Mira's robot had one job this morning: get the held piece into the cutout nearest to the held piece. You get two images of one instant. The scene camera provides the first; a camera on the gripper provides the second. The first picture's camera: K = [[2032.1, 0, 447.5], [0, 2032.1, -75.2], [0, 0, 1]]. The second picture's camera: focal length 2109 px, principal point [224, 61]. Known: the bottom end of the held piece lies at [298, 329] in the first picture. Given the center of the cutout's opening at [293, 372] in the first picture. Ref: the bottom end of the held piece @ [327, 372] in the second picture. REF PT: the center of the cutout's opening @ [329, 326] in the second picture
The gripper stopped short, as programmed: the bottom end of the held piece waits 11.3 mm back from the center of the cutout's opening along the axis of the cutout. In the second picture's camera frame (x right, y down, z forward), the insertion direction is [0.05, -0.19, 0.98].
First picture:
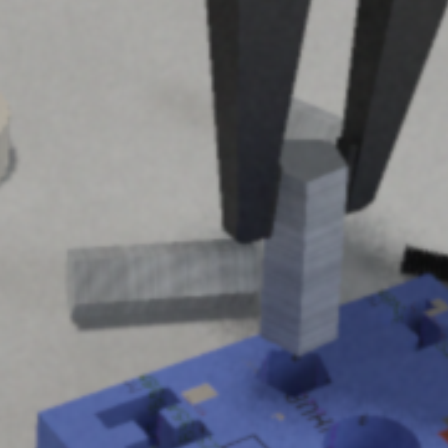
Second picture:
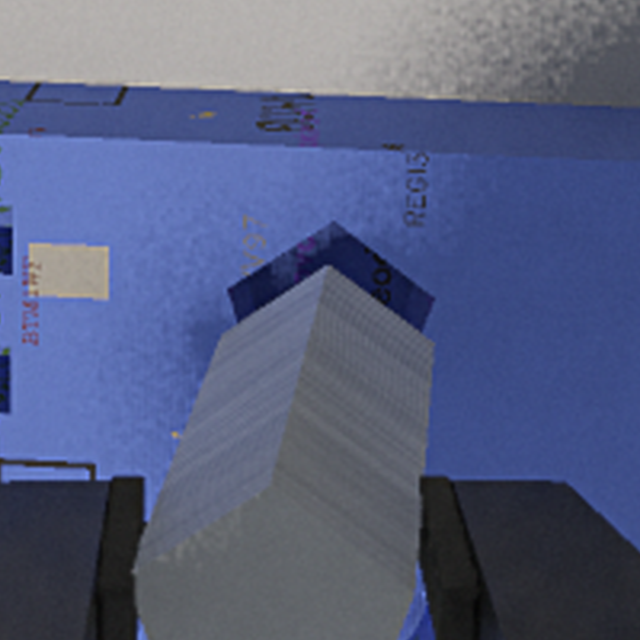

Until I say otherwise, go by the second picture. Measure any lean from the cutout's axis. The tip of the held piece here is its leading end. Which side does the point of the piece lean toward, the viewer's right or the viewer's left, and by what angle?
The viewer's right, 4°
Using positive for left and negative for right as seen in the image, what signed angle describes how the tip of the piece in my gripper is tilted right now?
-4°
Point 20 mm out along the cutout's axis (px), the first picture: [302, 295]
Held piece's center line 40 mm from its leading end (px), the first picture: [306, 174]
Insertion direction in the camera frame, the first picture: [-0.13, 0.90, 0.41]
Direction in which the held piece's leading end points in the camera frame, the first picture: [-0.07, 0.89, 0.46]
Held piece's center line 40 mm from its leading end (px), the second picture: [275, 599]
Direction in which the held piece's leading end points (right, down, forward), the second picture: [0.12, -0.19, 0.97]
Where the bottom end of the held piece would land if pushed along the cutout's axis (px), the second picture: [327, 326]
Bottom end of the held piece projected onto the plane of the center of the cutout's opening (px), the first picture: [293, 372]
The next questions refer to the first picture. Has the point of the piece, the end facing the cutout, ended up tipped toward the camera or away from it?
Away from it
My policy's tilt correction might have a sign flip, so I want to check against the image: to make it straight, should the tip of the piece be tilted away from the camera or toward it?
The tip should be tilted toward the camera.
